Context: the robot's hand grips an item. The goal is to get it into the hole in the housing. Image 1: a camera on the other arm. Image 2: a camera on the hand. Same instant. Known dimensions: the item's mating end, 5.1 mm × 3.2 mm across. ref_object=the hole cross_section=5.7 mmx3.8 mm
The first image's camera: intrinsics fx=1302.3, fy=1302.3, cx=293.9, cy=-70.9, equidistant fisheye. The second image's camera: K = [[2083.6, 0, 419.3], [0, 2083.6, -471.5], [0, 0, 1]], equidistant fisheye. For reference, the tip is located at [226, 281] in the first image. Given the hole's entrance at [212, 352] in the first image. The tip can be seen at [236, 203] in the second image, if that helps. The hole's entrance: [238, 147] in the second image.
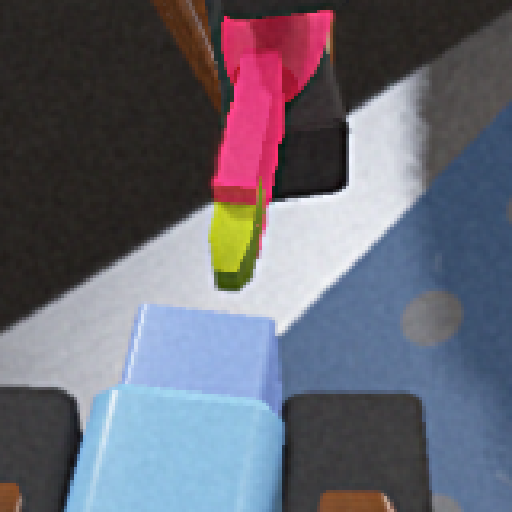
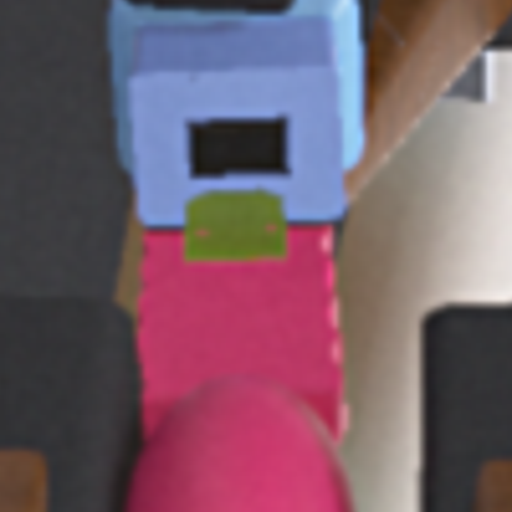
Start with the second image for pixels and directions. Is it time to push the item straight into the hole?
Yes. It's lined up and straight, so push it straight in.
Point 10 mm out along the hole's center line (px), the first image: [233, 243]
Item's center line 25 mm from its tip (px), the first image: [271, 47]
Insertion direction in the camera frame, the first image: [-0.13, 0.65, -0.75]
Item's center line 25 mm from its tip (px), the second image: [240, 482]
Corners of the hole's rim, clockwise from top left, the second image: [185, 119], [288, 115], [290, 175], [189, 179]
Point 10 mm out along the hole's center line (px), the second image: [239, 236]
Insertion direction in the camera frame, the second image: [-0.09, -0.19, 0.98]
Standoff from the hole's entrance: 6.4 mm
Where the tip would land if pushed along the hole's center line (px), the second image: [235, 148]
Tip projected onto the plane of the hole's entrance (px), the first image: [212, 353]
